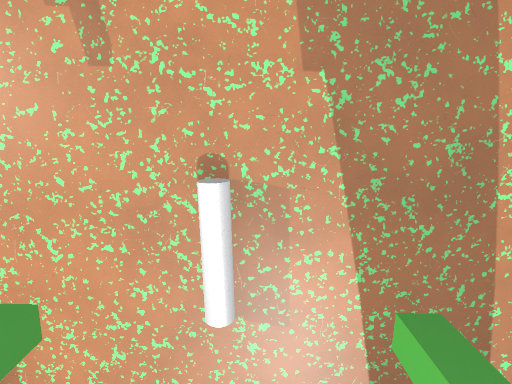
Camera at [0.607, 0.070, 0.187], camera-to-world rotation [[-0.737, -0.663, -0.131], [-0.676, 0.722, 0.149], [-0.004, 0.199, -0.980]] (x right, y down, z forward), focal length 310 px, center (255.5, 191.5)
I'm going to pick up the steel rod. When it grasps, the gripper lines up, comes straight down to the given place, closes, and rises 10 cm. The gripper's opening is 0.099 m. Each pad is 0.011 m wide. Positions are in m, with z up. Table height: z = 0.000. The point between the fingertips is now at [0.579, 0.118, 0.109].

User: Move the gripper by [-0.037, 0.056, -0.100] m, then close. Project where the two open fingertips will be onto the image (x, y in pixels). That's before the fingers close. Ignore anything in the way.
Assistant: [145, 318] and [299, 322]

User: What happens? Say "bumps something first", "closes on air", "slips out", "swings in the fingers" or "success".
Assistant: success
